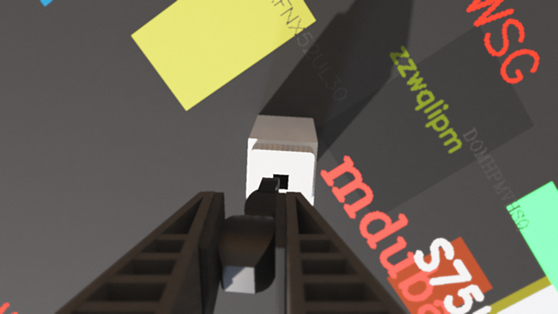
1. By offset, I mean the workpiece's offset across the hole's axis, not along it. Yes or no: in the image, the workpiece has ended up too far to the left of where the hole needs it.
Yes
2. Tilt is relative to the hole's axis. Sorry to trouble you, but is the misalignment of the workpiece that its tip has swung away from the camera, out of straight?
No
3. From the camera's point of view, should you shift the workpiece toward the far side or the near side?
The far side
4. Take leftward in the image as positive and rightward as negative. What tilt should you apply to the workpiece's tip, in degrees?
5.5°
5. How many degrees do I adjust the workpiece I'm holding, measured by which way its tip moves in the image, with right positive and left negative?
-5.5°
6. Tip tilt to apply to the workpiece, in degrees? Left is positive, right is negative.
+5.5°
